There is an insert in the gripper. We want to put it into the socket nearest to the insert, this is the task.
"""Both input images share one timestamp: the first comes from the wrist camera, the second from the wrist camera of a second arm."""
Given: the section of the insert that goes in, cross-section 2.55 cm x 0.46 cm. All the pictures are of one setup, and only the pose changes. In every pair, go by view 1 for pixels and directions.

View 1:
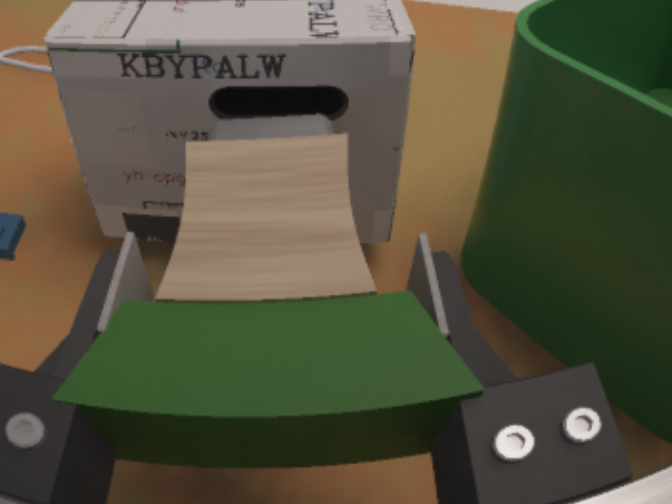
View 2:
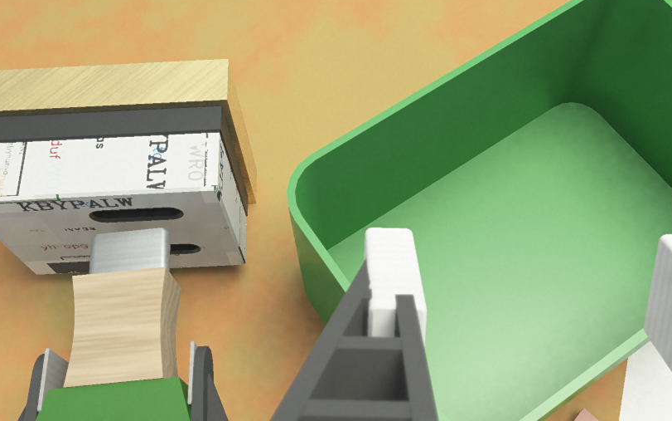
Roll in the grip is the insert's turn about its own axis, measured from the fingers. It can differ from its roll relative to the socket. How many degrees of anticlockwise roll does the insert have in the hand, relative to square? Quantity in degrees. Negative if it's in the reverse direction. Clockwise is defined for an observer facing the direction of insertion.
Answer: 2
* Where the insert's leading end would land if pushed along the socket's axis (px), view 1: [271, 109]
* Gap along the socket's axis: 0.006 m

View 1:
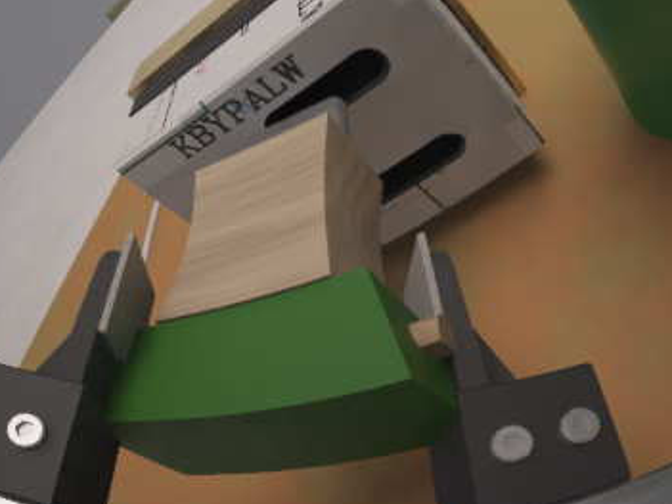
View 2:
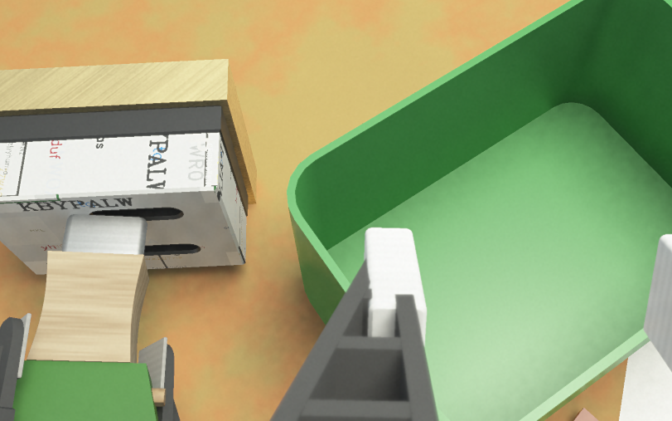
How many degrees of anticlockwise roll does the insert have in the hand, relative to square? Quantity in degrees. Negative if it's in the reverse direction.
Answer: 32
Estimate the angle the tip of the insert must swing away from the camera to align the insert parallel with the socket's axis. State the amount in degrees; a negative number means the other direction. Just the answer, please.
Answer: -1
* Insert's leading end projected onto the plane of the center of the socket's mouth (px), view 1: [292, 123]
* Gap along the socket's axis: 0.001 m

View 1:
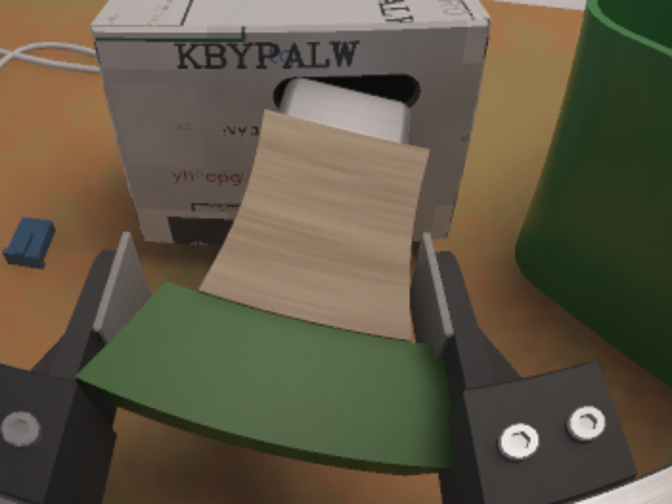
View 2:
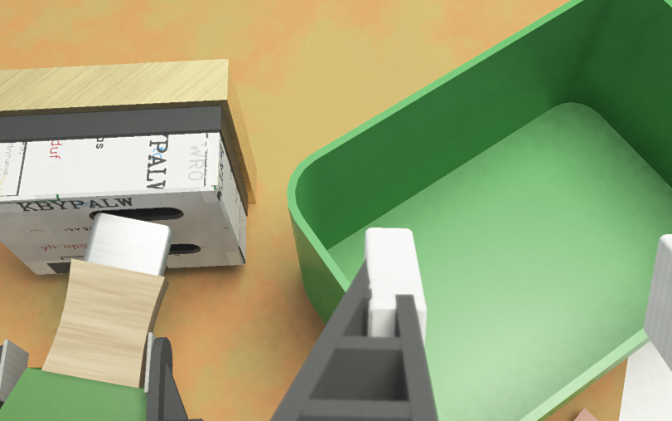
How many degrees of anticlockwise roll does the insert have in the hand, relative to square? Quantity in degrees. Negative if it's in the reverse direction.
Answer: -9
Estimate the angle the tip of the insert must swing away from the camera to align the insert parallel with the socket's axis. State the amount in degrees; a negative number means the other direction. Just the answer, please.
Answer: 10
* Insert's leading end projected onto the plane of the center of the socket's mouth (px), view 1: [348, 90]
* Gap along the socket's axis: 0.003 m
